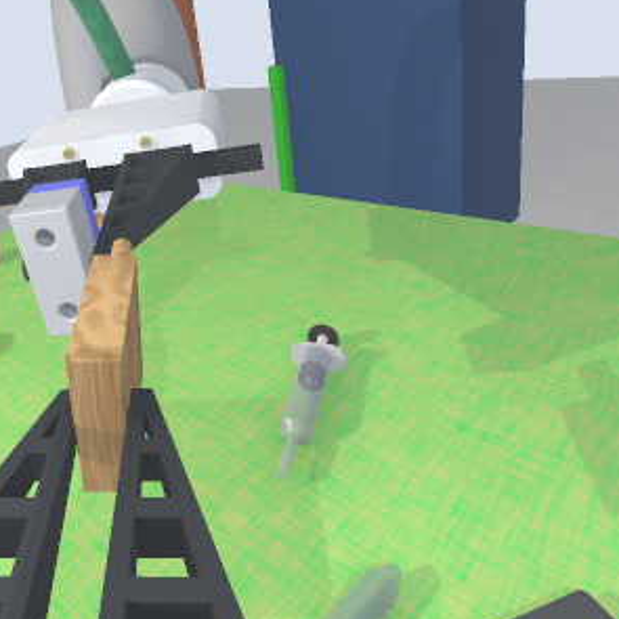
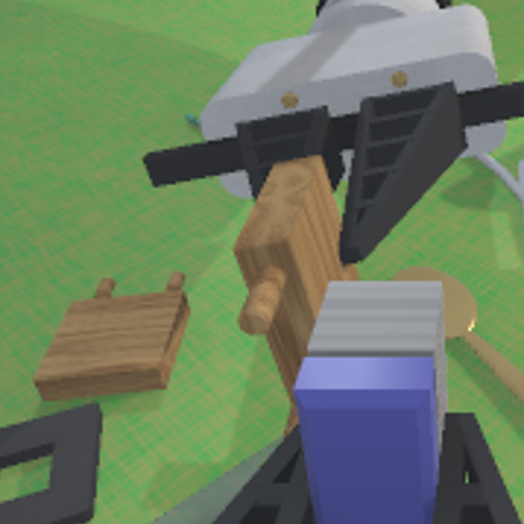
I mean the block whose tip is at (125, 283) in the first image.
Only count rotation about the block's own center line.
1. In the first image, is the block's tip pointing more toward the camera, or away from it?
away
